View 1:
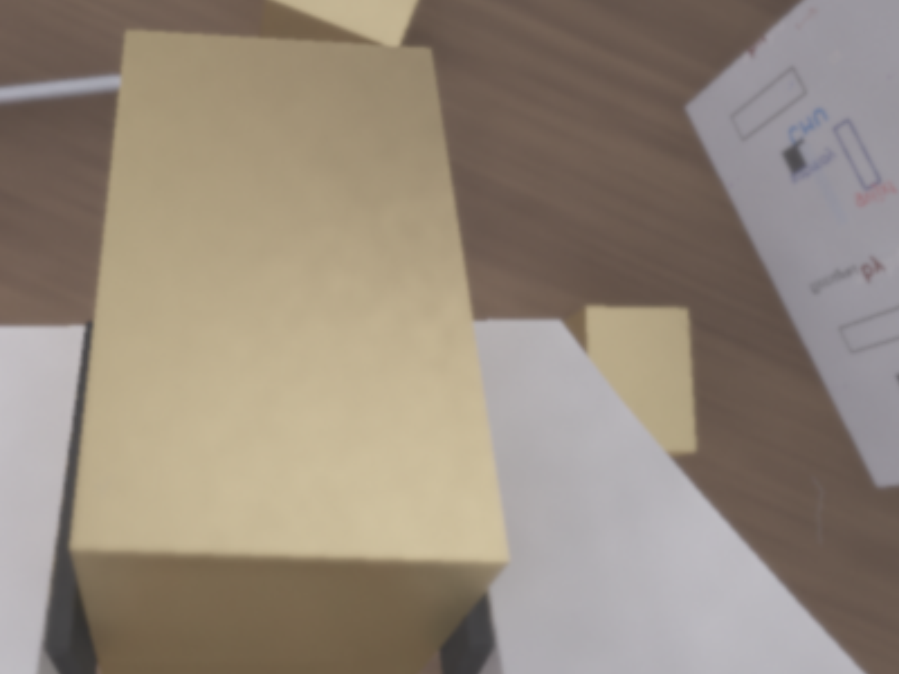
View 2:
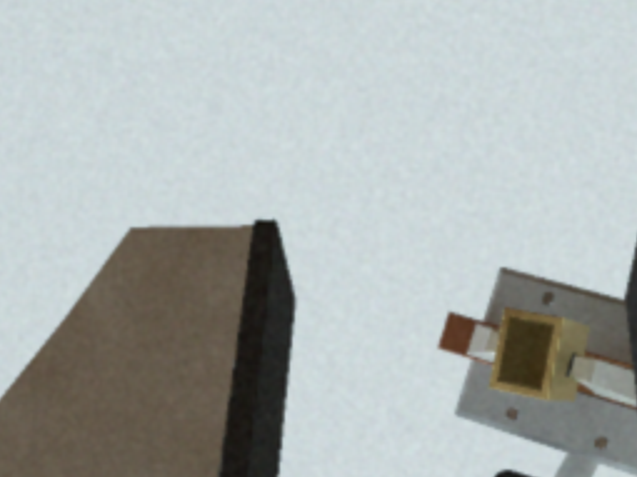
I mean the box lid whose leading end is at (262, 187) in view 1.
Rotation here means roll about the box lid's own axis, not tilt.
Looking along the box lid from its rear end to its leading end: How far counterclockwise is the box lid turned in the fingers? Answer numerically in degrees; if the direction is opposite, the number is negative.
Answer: -5
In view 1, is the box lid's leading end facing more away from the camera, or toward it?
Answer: away
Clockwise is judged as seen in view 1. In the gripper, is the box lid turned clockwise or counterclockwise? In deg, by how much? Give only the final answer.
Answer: clockwise, 5 deg
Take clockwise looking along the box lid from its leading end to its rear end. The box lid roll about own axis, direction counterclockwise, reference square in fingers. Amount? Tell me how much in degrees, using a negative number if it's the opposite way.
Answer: 5
